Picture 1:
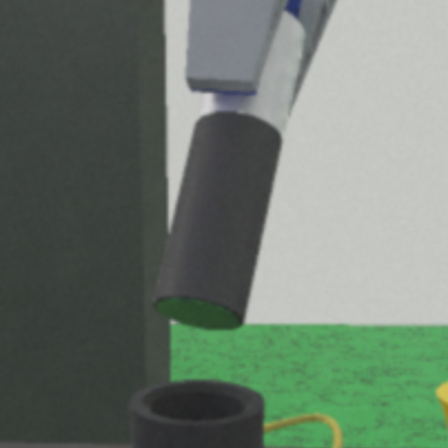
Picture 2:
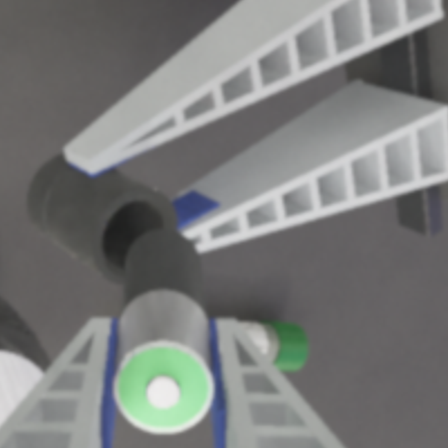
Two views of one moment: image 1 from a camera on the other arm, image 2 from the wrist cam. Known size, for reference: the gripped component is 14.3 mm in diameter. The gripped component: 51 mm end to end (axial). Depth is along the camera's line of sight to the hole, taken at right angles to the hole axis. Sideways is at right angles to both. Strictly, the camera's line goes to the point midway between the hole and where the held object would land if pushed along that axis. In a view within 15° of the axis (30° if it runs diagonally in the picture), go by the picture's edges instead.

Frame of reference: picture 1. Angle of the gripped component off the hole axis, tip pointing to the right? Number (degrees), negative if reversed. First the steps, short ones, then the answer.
Tip at [197, 315]
30 mm back along its center line: [237, 139]
If it were straight, that would be at [197, 110]
The difference has a component of 42.5 px to the right
At about 6.69 px/mm, that's 42.5 / 6.69 = 6.4 mm
Its back end leans asin(6.4 / 30) = 12° that way, so its tip points to the left
Answer: -12
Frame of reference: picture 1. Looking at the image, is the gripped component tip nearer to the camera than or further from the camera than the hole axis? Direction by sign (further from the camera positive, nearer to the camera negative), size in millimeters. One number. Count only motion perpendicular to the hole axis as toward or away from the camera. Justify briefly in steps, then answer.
Picture 1: tip at [197, 315], hole at [197, 400]
Picture 2: tip at [163, 263], hole at [136, 237]
Let g be the gap along the axis, d the offset away from picture 1's camera, and s the offset to the right in picture 1
s ≈ 0.2 mm
In picture 1 it looks 12.9 mm out along the axis: 0.94 g + 0.34 d = 12.9
In picture 2 it looks 1.7 mm across the axis (down is positive): 0.8 d - 0.6 s = 1.7
Solving: g = 12.9 mm, d = 2.3 mm
Answer: +2.3
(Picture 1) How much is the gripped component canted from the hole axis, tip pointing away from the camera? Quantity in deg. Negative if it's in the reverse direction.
-33
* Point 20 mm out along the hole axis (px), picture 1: [196, 272]
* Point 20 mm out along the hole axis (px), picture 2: [195, 272]
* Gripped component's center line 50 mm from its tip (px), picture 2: [163, 389]
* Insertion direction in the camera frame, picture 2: [-0.51, -0.31, 0.80]
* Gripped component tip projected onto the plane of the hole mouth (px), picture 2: [127, 241]
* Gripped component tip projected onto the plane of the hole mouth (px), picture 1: [198, 395]
